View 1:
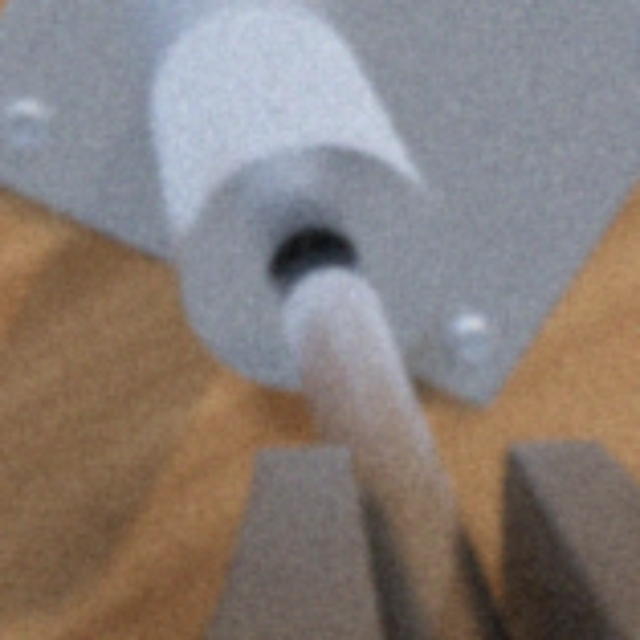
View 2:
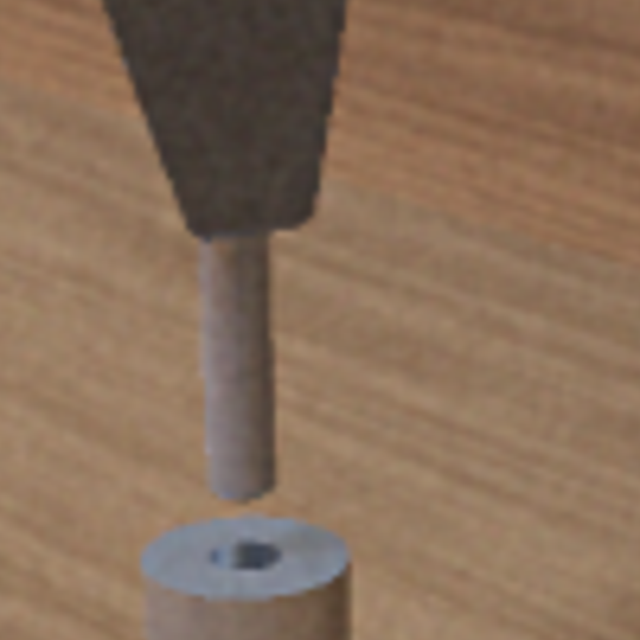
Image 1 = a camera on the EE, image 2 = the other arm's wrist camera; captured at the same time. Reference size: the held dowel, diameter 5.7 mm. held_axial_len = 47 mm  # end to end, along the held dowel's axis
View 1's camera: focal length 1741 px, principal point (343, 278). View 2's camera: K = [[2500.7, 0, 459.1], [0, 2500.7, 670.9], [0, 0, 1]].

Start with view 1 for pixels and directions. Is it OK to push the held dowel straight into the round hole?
Yes. It's lined up and straight, so guide it straight in.
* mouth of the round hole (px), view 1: (314, 270)
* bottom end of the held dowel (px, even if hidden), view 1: (329, 308)
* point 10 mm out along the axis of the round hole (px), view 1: (338, 340)
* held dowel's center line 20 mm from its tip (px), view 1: (387, 479)
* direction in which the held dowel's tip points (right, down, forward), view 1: [-0.15, -0.41, 0.90]
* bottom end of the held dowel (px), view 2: (242, 490)
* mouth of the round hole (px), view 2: (245, 556)
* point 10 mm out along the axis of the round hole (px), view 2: (242, 441)
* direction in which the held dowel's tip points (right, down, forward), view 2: [-0.01, 0.90, 0.44]
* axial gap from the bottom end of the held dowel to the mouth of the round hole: 6 mm
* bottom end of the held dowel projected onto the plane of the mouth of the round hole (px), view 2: (245, 555)
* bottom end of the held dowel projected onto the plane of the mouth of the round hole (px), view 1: (316, 269)
